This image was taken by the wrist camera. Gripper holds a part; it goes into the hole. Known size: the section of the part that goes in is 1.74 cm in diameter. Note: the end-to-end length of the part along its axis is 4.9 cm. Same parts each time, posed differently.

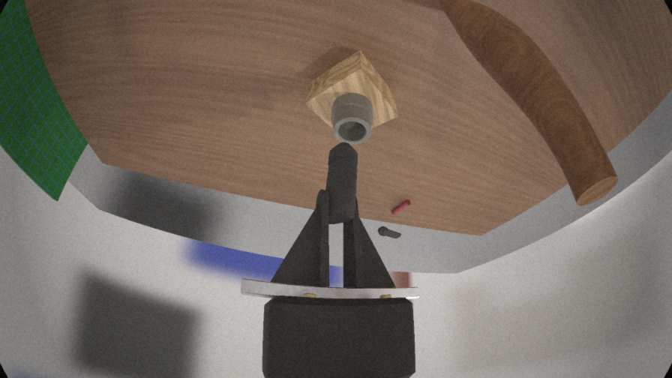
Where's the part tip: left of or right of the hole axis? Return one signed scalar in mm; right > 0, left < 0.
-5
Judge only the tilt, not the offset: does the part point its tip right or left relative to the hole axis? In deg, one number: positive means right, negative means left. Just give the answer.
+2
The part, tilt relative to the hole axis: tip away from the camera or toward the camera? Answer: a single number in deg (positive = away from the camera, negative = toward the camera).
0

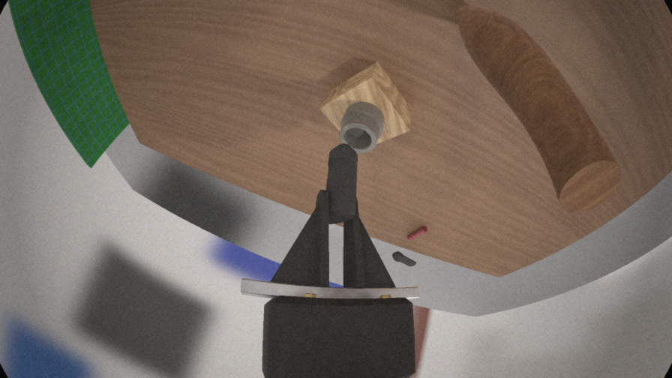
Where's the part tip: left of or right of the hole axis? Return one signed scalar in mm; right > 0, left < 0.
-6
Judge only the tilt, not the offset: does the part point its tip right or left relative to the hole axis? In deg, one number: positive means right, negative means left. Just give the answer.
-11
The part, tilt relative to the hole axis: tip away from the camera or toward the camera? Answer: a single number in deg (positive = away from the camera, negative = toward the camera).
-1

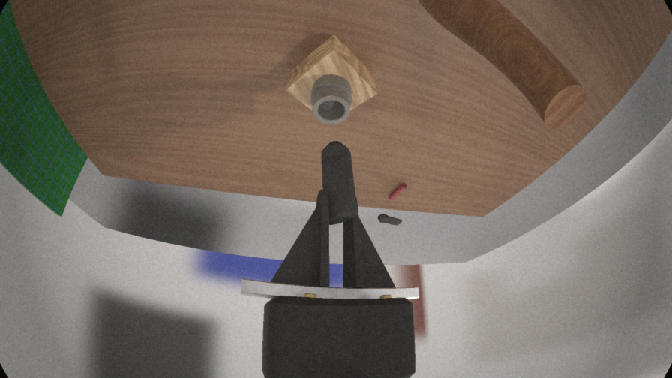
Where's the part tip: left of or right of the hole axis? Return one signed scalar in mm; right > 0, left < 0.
+3
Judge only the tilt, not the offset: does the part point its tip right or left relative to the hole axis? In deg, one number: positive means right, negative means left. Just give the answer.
-3
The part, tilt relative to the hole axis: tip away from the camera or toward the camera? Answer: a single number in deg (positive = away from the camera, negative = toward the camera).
-1

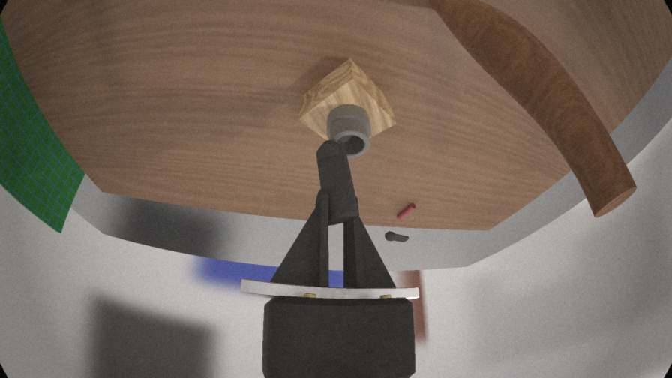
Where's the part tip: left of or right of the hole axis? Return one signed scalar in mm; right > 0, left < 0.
-13
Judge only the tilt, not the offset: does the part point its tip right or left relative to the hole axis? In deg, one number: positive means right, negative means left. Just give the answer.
-8
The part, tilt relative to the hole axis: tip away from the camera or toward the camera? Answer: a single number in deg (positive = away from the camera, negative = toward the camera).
-4

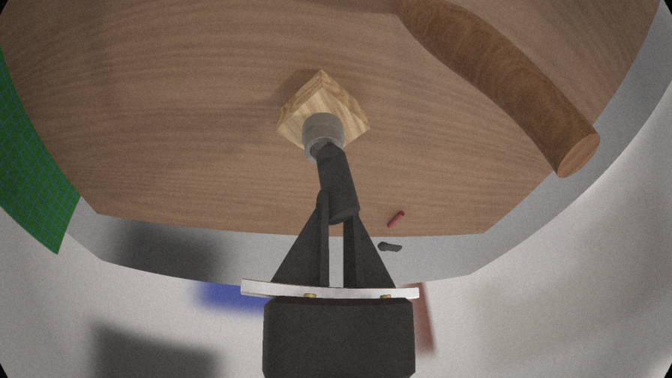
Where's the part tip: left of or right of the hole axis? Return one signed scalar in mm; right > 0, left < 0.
+3
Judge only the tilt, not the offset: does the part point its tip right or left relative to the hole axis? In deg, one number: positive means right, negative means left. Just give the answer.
-6
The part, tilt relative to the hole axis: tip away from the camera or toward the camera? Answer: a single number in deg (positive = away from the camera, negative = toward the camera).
-2

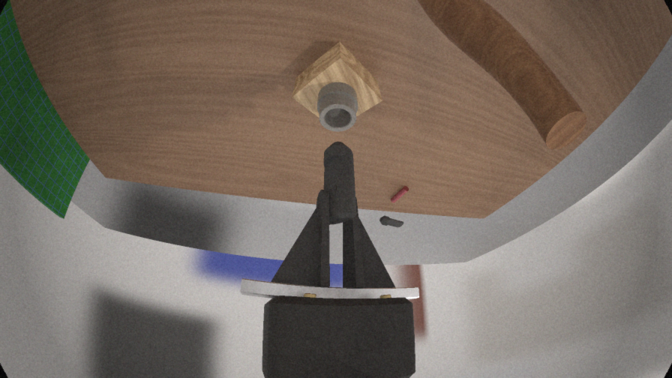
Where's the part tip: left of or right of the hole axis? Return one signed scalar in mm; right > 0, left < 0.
0
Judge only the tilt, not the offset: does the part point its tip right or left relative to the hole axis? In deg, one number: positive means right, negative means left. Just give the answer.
0
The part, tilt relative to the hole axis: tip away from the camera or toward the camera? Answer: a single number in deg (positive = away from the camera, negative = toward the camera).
0

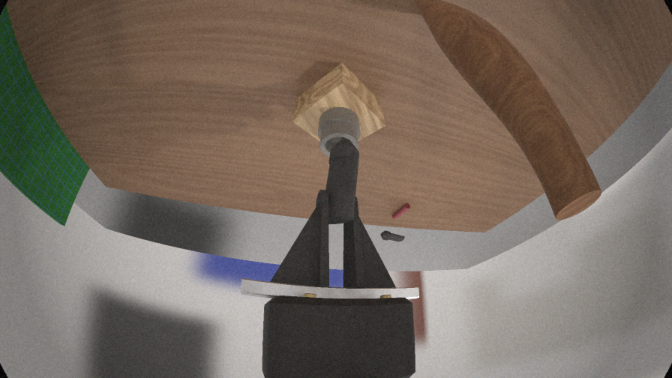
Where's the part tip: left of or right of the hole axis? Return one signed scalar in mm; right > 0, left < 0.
+4
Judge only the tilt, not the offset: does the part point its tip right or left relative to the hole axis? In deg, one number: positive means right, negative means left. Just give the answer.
+7
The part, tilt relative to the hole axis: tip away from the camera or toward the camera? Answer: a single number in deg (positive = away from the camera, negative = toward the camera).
-6

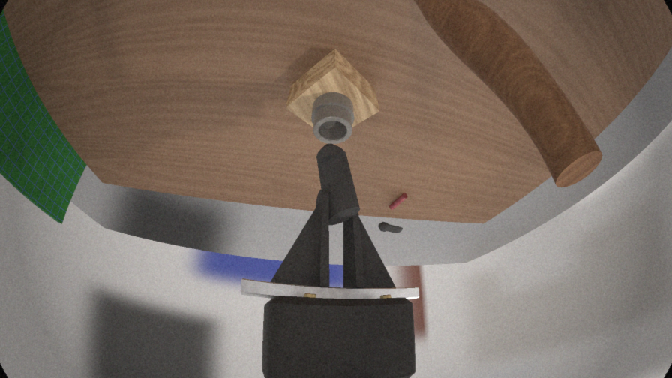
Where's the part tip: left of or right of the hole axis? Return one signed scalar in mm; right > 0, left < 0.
-2
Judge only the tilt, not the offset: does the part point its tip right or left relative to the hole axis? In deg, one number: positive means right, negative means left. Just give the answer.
-9
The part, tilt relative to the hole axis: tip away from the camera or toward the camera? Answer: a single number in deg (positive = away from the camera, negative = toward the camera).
+4
